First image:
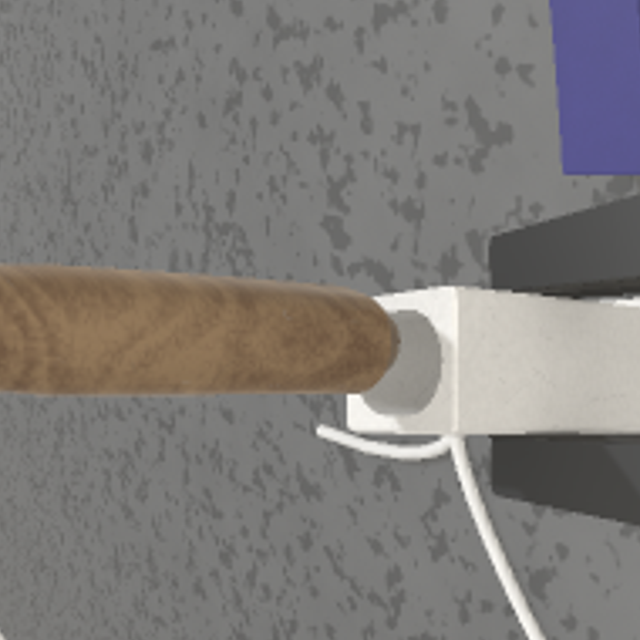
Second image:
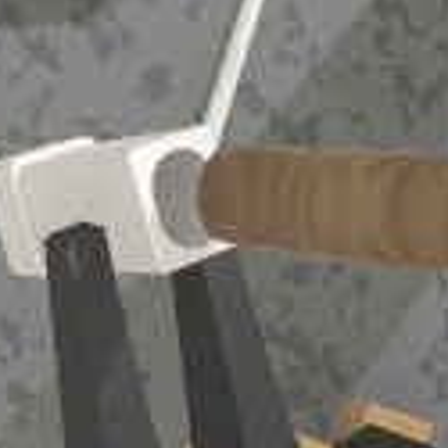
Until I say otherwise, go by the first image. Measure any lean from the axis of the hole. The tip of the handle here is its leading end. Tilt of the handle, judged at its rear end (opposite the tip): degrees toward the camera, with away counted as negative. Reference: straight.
5°
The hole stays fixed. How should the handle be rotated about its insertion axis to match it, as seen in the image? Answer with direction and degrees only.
counterclockwise 19 degrees
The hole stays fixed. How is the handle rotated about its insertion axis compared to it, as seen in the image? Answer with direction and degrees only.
clockwise 19 degrees
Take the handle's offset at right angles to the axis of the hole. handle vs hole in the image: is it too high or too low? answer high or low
high
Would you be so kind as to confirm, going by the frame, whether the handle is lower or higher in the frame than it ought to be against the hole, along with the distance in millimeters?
Higher, 2.4 mm
